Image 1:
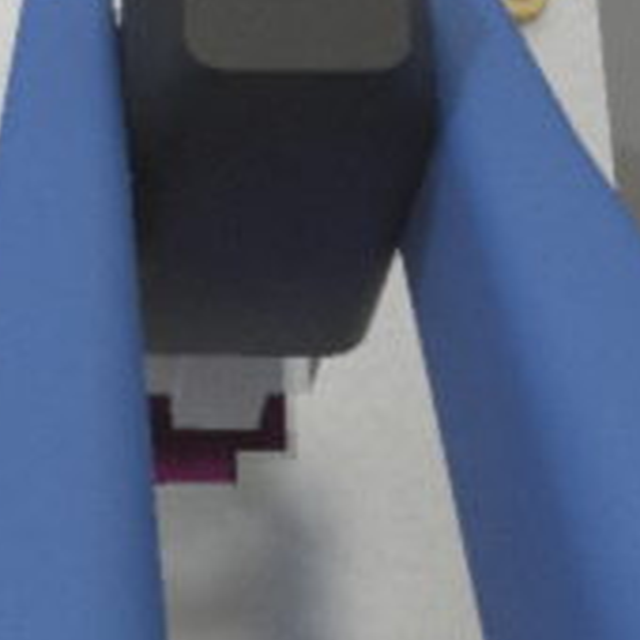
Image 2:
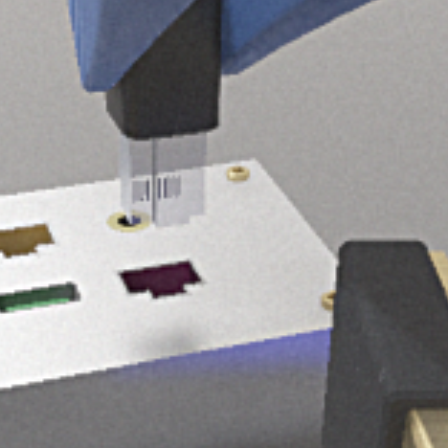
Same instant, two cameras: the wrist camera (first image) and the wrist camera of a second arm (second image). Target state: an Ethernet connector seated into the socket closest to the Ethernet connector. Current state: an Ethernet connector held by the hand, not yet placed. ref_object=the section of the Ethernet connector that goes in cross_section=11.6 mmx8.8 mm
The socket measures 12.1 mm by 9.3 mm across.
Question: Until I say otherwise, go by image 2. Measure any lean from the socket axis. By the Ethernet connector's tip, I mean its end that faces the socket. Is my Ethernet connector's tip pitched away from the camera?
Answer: No.

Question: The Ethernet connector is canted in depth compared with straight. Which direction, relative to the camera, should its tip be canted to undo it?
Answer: Away from the camera

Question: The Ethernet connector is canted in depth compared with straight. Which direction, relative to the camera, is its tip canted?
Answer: Toward the camera
